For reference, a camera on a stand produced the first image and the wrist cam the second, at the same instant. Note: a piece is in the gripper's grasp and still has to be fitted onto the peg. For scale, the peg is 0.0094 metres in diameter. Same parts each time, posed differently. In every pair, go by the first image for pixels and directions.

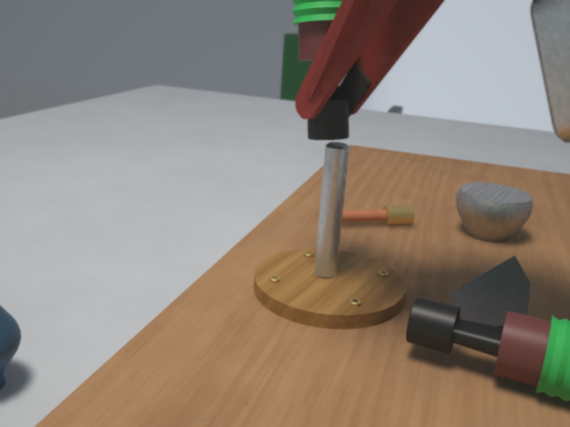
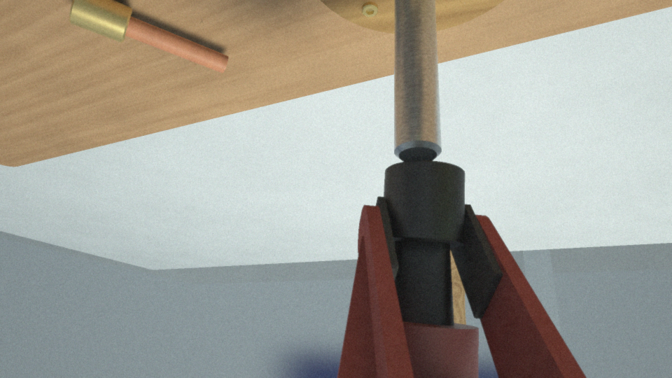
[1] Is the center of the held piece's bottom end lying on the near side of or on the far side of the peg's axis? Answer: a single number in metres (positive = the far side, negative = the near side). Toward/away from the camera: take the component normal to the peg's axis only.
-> 0.0006
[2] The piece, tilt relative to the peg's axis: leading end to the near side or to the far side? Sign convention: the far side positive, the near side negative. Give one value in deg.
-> -6.7
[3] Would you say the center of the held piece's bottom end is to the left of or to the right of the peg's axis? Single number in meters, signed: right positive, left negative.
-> -0.0038
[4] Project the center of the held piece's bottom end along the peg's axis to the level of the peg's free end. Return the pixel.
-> x=327, y=143
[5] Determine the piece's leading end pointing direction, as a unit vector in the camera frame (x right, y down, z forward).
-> [0.03, 0.98, 0.22]

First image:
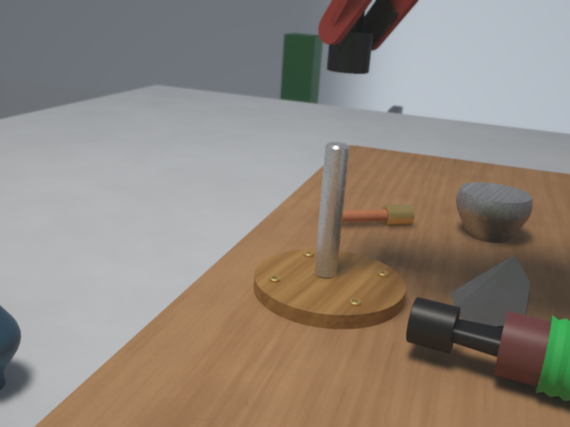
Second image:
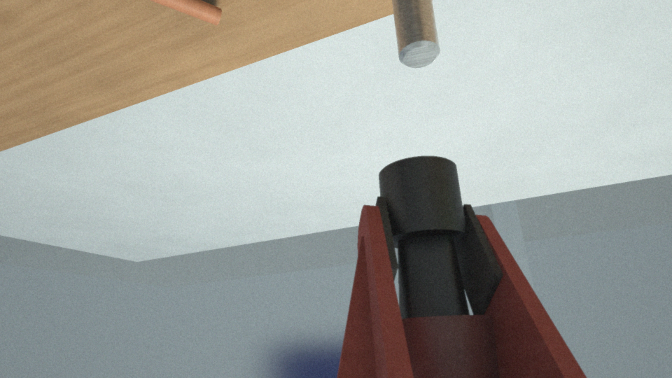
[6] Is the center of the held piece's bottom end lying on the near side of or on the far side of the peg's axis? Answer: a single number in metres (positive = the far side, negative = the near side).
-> 0.0036
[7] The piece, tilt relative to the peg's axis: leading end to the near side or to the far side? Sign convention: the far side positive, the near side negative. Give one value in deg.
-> -0.3
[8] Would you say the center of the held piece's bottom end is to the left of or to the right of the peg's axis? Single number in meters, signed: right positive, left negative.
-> 0.0011
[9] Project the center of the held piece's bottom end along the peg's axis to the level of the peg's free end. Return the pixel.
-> x=340, y=142
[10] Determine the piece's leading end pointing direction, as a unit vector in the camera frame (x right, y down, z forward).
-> [-0.07, 0.94, 0.33]
